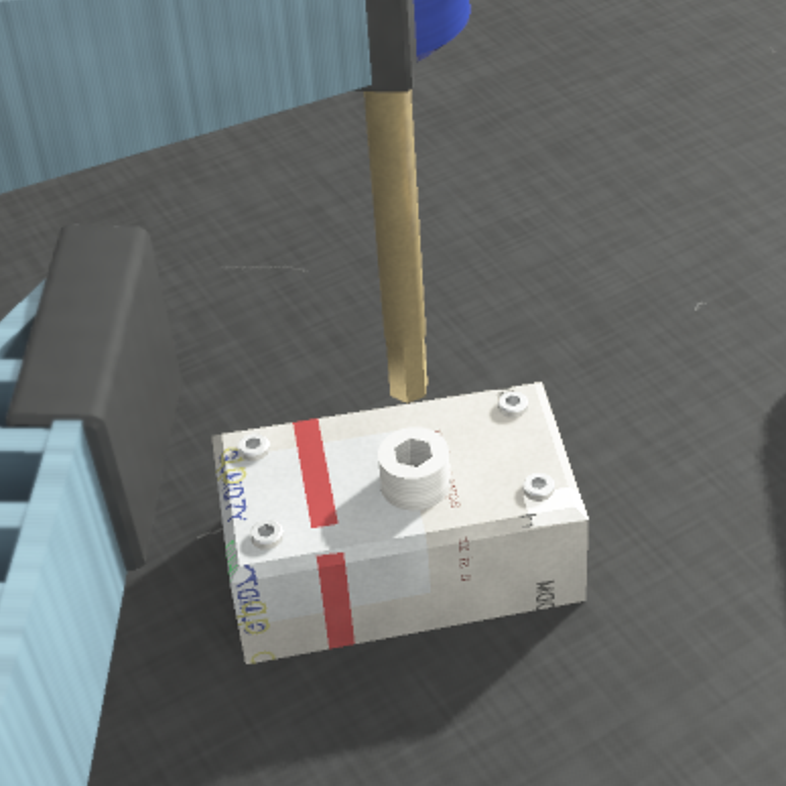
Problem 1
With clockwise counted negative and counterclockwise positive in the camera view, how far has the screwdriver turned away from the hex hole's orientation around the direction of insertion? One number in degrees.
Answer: -15°

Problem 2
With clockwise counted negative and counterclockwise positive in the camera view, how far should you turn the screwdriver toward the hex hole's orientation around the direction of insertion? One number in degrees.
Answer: +15°

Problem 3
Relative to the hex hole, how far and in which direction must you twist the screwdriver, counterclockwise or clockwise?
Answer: Twist it 15° counterclockwise.
